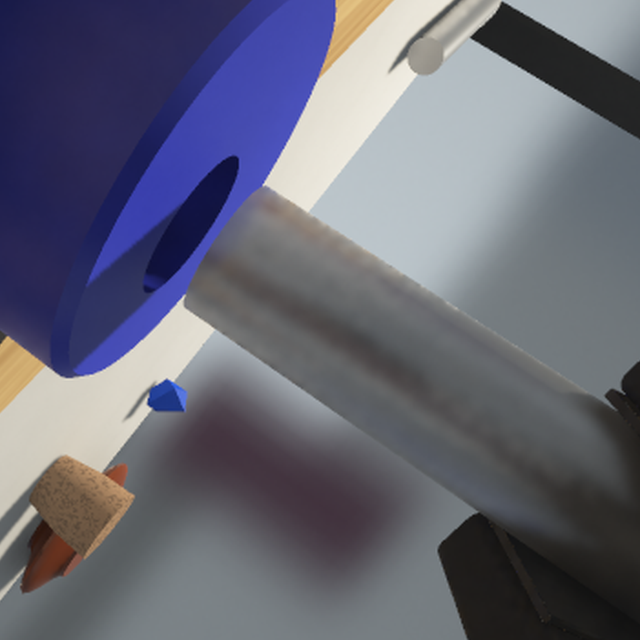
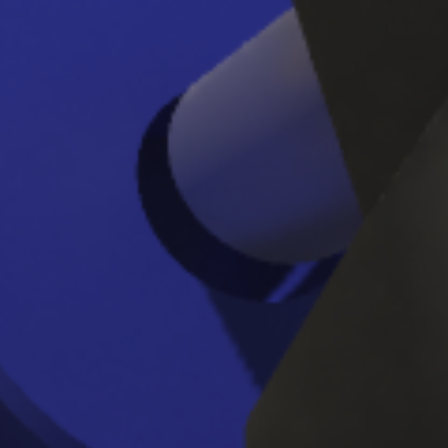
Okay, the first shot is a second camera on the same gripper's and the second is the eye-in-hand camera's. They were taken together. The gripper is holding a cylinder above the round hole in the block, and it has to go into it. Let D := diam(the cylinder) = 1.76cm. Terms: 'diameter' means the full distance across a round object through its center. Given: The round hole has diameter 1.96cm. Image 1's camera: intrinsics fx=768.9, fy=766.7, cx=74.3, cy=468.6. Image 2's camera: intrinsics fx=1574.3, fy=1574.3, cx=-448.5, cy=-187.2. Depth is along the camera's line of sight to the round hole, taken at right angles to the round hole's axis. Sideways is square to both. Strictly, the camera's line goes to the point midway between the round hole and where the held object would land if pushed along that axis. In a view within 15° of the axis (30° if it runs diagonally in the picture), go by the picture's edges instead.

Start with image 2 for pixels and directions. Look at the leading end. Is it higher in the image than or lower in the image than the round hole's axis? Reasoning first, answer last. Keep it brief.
Leading end at (270, 161), round hole at (246, 189)
Gap along the axis ≈ 5.0 mm
Pushed straight in, it lands at (246, 174)
Its miss has a component of 13.2 px toward the top of the picture
Scale that way ≈ 12.1 px/mm
Offset = 13.2 / 12.1 = 1.1 mm
Answer: Higher

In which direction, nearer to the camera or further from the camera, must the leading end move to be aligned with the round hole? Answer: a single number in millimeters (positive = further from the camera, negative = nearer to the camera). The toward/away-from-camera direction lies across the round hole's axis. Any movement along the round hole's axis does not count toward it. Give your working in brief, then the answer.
Image 2: leading end at (270, 161), round hole at (246, 189)
Image 1: leading end at (225, 249), round hole at (190, 227)
Let g be the gap along the axis, d the offset away from image 2's camera, and s the offset downward in image 2
s ≈ -1.1 mm
In image 2 it looks 3.0 mm out along the axis: 0.46 g + 0.89 d + 0.01 s = 3.0
In image 1 it looks 5.2 mm out along the axis: 0.97 g + 0.18 d - 0.16 s = 5.2
Solving: g = 5.0 mm, d = 0.8 mm
Answer: -0.8
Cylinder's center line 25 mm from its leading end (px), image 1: (394, 362)
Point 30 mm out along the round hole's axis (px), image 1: (391, 367)
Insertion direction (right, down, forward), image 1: [-0.77, -0.61, 0.17]
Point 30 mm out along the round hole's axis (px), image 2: (417, 97)
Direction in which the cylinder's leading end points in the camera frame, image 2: [0.00, 0.44, 0.90]
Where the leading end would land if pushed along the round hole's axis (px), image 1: (194, 227)

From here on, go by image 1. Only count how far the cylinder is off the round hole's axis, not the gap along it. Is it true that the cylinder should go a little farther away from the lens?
No

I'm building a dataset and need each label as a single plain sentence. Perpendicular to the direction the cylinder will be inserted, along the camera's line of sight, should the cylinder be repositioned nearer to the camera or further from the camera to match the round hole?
It should be repositioned nearer to the camera.
